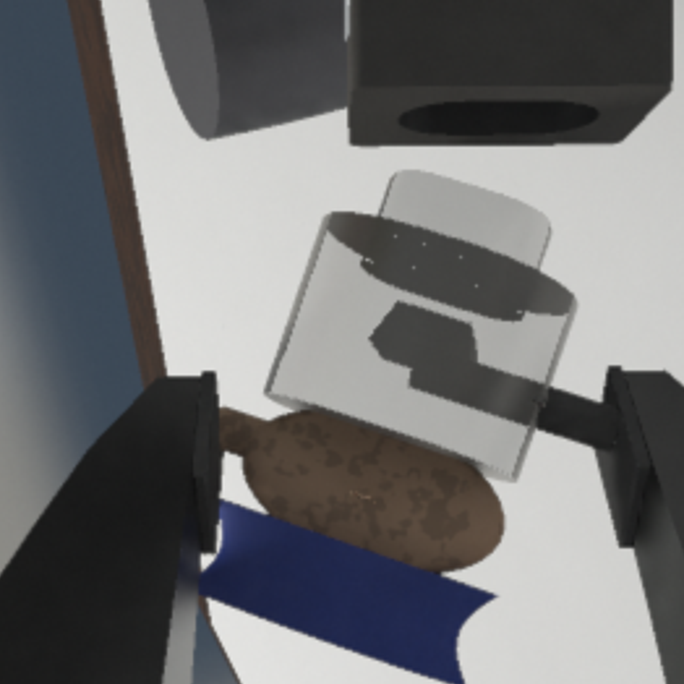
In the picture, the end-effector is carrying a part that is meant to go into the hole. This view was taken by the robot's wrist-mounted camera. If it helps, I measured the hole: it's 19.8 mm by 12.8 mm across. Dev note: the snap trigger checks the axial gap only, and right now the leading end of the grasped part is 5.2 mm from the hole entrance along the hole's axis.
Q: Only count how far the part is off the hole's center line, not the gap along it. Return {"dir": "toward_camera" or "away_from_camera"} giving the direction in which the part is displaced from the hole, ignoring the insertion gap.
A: {"dir": "away_from_camera"}
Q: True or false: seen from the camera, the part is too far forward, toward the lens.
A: False
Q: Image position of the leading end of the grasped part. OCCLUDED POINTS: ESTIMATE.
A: (472, 200)
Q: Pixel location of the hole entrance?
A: (498, 118)
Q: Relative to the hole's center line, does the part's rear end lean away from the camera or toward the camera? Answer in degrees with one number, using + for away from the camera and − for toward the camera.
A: -6
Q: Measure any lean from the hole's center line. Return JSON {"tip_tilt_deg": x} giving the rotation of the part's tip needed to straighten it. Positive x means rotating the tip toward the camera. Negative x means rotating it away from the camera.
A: {"tip_tilt_deg": 6}
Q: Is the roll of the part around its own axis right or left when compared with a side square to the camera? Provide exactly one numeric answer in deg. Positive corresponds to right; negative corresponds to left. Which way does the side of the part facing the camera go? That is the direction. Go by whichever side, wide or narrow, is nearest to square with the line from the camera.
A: -9
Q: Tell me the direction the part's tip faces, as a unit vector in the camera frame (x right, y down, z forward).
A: [0.33, -0.94, -0.02]
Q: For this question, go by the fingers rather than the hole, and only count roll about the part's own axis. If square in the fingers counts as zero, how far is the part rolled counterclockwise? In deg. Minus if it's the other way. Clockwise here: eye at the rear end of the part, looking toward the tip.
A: 10
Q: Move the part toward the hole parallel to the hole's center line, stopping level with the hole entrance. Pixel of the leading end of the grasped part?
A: (472, 152)
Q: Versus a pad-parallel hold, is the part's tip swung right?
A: Yes
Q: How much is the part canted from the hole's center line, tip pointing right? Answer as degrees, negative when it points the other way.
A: 19
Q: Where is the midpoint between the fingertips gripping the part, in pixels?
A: (410, 409)
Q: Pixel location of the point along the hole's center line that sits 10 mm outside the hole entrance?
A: (498, 222)
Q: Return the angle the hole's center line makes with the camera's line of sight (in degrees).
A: 76°
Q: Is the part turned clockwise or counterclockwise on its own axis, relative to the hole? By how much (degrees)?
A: Counterclockwise, 11°
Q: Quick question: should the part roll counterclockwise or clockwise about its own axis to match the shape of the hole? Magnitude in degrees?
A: Clockwise, 11°
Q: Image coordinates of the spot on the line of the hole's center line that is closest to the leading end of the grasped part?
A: (498, 172)
